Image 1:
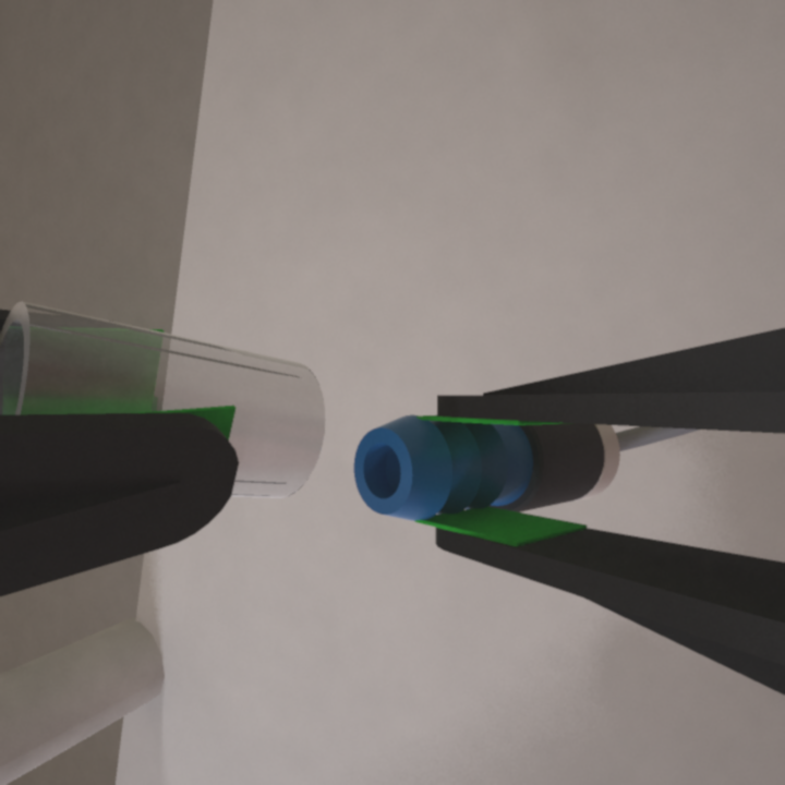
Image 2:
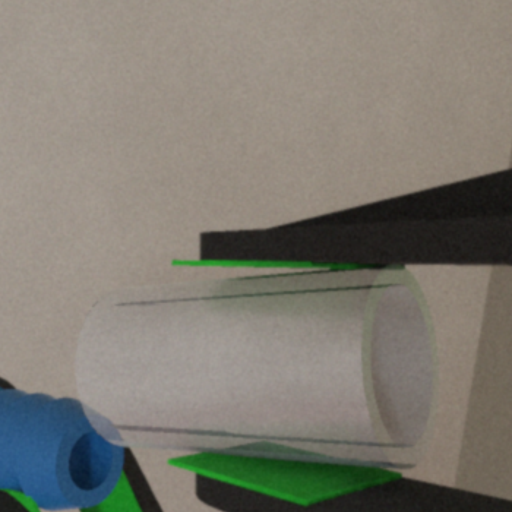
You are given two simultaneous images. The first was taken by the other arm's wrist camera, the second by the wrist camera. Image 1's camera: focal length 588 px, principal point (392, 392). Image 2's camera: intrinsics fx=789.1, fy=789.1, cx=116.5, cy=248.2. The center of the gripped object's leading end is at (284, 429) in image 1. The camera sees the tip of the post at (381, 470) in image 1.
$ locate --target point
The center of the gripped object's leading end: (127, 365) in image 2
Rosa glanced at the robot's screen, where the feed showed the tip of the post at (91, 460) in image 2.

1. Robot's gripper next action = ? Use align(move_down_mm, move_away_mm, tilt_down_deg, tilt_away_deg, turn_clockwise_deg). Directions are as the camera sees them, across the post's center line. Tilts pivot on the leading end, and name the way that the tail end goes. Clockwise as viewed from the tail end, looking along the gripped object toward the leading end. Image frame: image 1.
align(7.9, -13.2, 8, 1, 0)
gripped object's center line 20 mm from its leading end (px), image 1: (168, 414)
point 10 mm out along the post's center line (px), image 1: (332, 475)
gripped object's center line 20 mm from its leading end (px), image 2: (246, 365)
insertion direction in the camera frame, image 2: [-0.68, 0.04, 0.73]
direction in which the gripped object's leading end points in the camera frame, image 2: [-0.76, 0.10, 0.64]
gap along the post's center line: 9.4 mm
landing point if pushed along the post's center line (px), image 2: (85, 361)
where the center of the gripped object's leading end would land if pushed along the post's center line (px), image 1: (329, 427)
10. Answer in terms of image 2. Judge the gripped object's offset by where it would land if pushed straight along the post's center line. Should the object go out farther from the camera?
Yes
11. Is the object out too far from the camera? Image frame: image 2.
No
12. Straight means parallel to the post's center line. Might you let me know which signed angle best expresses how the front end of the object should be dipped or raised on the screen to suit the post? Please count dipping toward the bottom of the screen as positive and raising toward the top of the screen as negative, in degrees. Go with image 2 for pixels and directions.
-5°
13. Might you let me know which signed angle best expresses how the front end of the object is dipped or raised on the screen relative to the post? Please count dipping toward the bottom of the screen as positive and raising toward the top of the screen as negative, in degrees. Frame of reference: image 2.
+5°
